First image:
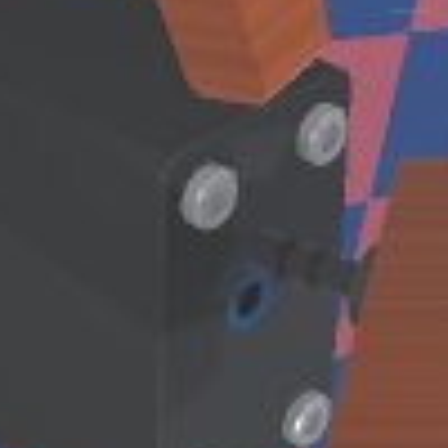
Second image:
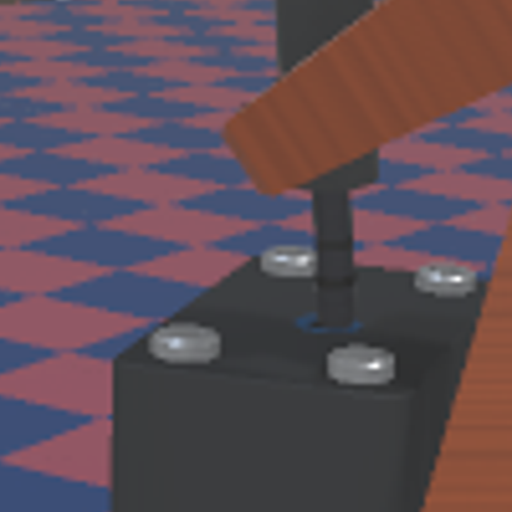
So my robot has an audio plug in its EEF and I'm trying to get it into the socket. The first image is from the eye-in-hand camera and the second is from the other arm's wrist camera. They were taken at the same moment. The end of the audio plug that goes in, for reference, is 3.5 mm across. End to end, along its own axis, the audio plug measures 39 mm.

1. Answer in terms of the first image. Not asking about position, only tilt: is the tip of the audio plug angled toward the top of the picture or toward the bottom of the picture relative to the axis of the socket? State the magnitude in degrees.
6.7° down
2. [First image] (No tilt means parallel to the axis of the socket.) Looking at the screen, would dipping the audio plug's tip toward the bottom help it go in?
No
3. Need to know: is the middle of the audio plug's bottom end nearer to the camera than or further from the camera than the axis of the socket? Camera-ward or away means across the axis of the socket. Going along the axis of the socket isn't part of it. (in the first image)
nearer
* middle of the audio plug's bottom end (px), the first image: (249, 246)
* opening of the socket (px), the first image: (250, 299)
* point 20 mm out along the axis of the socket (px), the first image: (415, 381)
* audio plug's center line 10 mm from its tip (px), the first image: (337, 274)
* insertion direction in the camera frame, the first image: [-0.80, -0.36, 0.47]
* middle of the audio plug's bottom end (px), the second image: (337, 326)
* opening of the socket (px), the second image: (327, 324)
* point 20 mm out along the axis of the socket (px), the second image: (338, 115)
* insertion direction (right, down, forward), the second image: [-0.08, 0.96, 0.27]
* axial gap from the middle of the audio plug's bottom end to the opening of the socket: 2 mm
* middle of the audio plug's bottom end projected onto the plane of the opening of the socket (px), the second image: (335, 350)
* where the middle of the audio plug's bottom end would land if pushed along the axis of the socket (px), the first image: (231, 237)
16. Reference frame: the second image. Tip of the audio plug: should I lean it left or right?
Left.
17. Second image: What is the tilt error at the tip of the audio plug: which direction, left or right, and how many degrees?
Right, 4.9°
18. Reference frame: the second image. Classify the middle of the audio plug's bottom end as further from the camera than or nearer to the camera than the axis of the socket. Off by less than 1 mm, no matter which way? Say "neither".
nearer
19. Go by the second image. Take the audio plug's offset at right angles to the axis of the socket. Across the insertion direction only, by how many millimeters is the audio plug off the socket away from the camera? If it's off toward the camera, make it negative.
-9 mm
